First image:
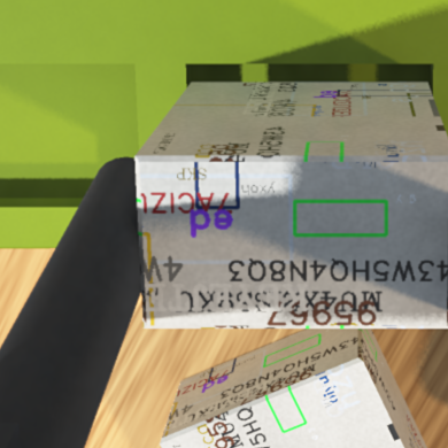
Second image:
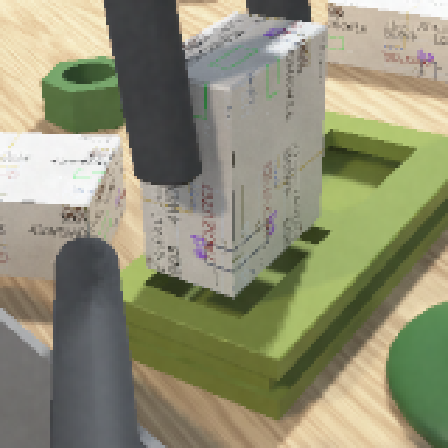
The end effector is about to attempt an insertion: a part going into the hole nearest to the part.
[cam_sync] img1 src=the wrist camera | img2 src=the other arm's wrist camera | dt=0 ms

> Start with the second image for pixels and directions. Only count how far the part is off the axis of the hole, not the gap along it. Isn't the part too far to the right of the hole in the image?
No

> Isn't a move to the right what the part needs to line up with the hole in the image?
Yes

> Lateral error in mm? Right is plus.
-1 mm
